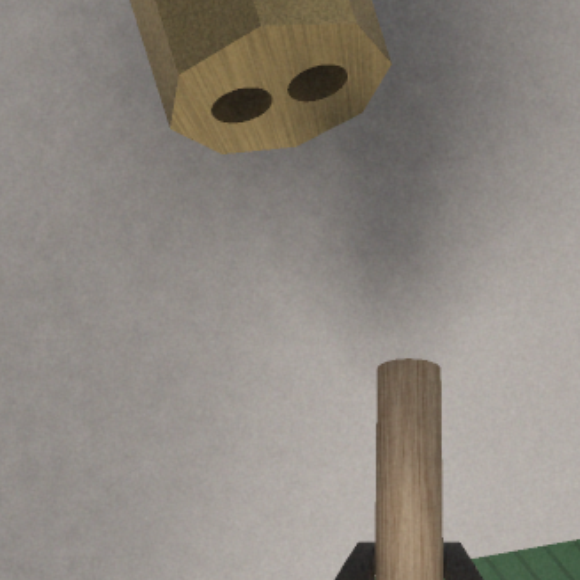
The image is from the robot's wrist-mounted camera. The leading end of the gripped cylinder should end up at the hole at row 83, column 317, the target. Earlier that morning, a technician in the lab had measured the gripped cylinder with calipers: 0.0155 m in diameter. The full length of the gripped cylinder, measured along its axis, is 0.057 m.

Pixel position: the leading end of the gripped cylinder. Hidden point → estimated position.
(409, 369)

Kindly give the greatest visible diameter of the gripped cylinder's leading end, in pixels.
64

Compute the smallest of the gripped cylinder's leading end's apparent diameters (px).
21

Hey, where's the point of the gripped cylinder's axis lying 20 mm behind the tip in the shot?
(409, 450)

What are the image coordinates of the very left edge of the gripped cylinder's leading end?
(377, 370)

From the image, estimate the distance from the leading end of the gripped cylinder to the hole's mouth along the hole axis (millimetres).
76.9

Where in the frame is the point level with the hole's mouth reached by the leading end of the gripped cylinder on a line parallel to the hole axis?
(313, 67)

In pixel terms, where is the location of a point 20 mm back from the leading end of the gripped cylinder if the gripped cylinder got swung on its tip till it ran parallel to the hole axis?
(433, 448)

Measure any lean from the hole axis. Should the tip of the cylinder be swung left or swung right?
It should be swung left.

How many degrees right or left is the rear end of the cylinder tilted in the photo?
17° left.

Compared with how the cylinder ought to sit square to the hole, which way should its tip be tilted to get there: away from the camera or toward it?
Toward it

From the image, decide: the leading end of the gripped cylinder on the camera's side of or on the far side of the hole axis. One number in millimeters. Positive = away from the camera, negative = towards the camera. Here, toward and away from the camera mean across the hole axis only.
-7.6

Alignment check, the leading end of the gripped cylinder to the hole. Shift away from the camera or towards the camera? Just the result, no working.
away

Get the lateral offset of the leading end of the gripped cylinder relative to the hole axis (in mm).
7.6
